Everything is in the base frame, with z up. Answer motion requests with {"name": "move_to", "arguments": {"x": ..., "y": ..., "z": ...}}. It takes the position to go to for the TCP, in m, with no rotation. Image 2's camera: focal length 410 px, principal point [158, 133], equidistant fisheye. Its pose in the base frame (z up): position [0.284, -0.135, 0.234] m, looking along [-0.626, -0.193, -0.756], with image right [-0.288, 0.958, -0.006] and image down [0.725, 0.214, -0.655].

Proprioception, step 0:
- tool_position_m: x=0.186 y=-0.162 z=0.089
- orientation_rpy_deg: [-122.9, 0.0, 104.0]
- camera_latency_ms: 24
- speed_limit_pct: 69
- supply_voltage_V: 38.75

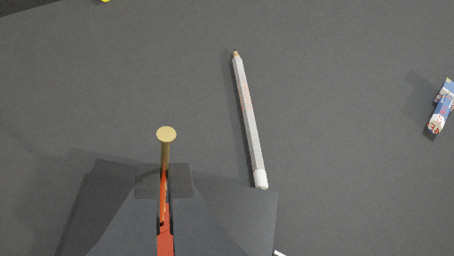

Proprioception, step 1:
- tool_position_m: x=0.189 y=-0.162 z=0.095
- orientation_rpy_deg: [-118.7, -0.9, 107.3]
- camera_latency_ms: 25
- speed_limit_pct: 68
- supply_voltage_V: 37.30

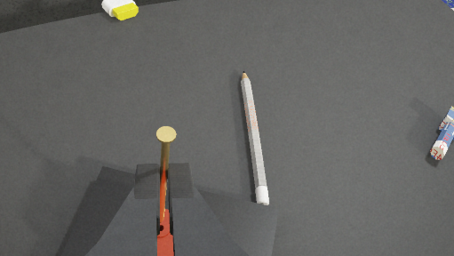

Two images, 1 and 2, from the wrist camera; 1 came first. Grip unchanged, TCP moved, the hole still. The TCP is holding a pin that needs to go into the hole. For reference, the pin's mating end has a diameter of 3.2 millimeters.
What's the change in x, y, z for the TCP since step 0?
x=0.003 y=0.000 z=0.006
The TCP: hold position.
{"name": "move_to", "arguments": {"x": 0.189, "y": -0.162, "z": 0.095}}
